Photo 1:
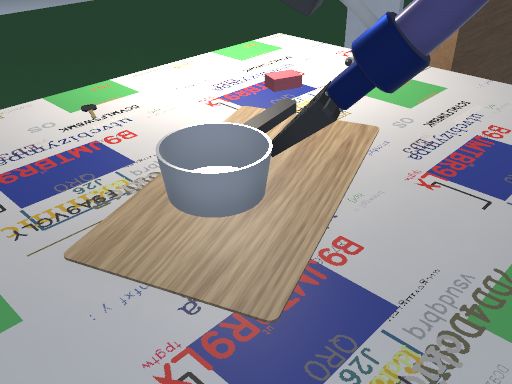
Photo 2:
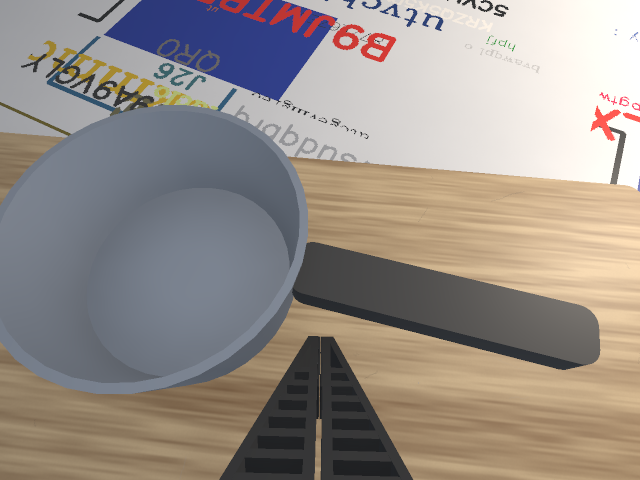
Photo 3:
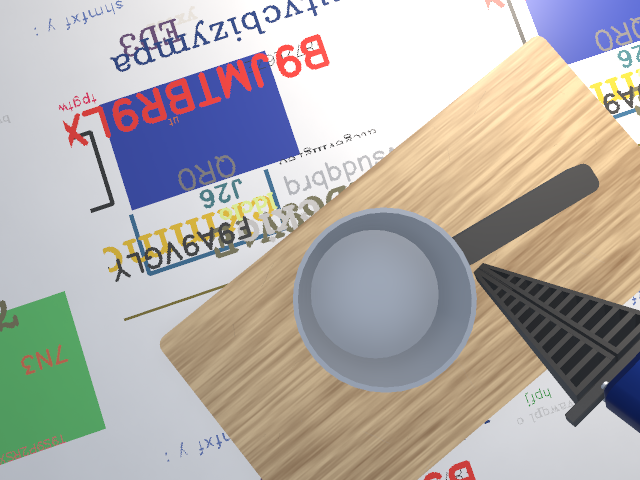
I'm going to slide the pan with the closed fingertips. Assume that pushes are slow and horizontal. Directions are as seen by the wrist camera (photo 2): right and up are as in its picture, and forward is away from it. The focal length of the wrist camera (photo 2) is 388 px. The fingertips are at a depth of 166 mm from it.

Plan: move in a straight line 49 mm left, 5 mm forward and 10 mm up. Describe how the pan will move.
It slides, and turns clockwise by about 15° (seen from above).

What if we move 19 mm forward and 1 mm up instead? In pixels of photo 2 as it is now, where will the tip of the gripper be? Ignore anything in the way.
(320, 337)
